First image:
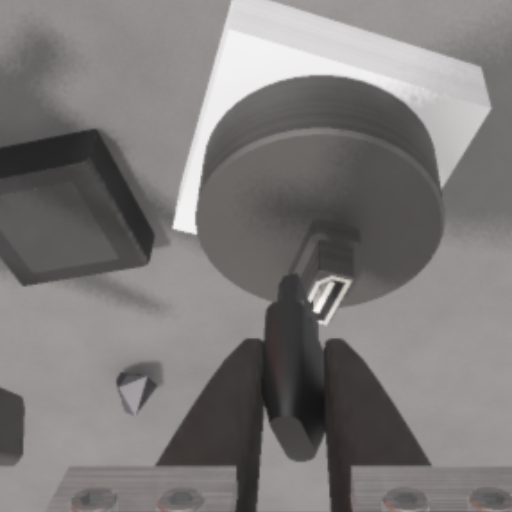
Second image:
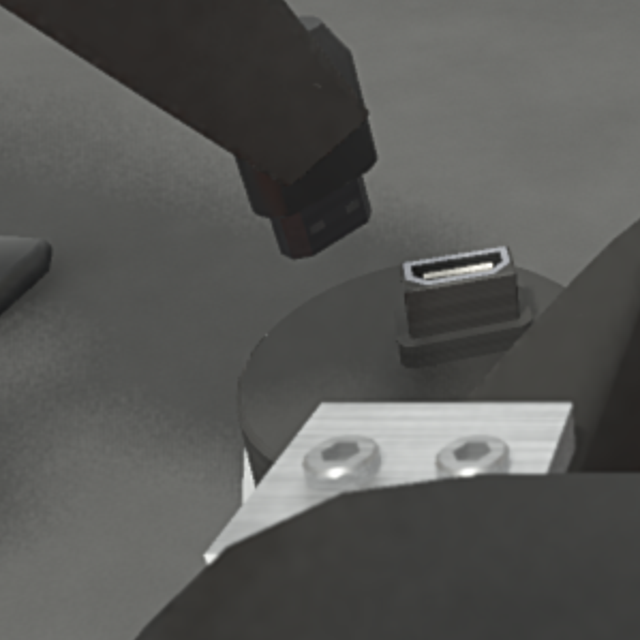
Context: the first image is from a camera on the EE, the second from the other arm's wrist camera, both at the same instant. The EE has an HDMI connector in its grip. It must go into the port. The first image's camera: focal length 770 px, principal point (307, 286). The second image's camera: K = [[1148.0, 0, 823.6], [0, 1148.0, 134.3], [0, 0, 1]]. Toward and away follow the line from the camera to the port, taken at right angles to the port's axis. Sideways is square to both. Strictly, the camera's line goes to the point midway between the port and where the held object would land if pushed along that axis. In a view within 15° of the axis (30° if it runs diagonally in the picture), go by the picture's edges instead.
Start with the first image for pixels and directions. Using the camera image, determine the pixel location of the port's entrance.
(324, 300)

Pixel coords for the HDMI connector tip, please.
(297, 299)

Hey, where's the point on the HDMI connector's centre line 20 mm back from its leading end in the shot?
(295, 378)

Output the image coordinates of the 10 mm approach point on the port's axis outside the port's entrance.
(324, 334)

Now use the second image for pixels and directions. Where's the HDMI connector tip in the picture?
(331, 235)

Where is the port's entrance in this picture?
(457, 266)

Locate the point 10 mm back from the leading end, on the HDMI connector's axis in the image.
(315, 179)

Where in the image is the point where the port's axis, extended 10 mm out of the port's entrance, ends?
(452, 217)

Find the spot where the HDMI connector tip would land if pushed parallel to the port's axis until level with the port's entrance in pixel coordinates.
(348, 329)

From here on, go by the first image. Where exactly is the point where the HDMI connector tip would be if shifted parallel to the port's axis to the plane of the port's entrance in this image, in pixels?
(298, 236)

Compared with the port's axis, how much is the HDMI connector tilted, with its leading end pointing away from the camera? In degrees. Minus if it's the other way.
5

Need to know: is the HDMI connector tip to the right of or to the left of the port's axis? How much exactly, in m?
0.006 m left

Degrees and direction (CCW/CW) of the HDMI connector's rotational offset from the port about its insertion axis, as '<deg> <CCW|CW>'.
36 CCW

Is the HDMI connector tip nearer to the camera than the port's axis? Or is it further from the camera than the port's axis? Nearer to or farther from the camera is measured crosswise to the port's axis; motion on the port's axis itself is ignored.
nearer

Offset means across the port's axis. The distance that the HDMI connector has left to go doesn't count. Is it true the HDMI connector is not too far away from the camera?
Yes

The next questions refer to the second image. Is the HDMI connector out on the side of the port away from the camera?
No

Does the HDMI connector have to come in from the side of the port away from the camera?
No
